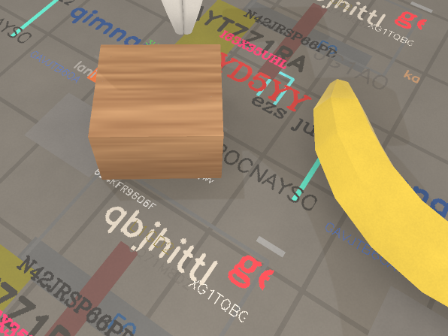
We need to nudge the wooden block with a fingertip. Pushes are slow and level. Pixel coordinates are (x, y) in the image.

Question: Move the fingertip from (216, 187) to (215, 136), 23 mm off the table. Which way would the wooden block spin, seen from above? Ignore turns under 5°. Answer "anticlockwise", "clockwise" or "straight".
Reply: anticlockwise
